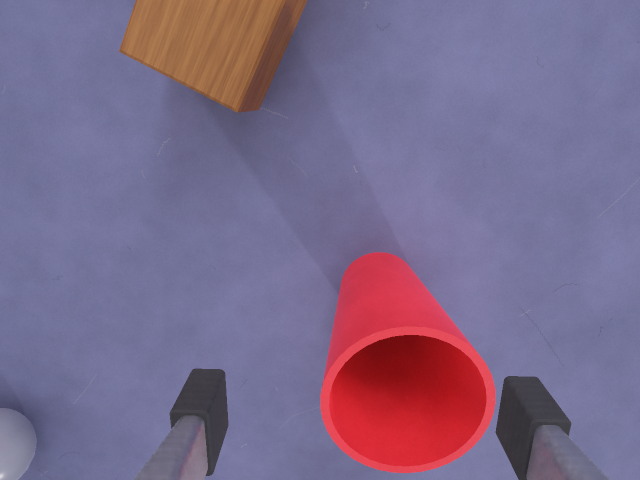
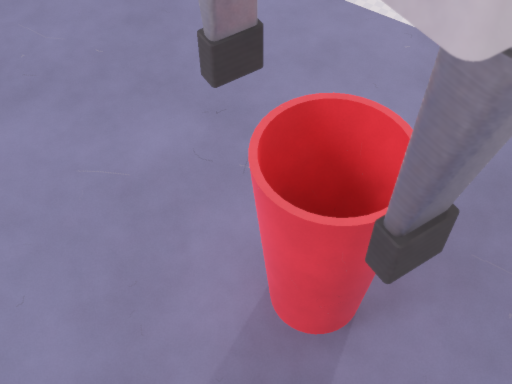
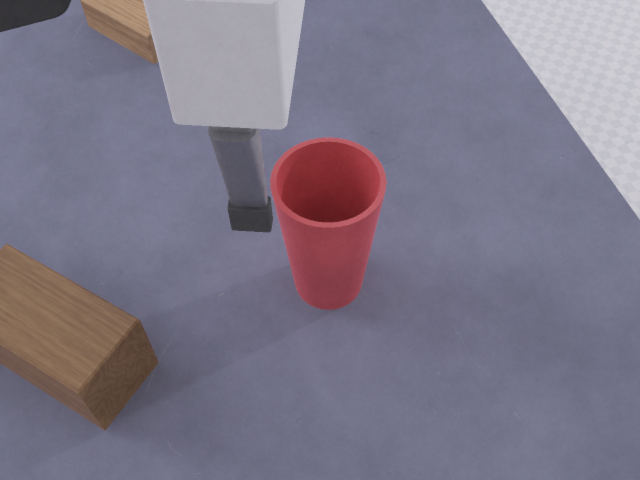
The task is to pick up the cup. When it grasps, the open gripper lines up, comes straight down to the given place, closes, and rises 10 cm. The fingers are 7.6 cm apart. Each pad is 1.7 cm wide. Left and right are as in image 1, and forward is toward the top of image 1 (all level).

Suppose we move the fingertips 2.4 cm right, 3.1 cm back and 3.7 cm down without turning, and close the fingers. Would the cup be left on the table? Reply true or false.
true

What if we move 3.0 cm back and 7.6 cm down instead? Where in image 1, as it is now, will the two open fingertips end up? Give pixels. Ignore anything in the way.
(268, 348) and (431, 352)

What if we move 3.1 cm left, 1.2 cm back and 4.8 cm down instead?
(179, 345) and (371, 349)

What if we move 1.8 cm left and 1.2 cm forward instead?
(159, 359) and (438, 366)

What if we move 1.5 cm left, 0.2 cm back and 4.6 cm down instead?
(215, 324) and (414, 329)
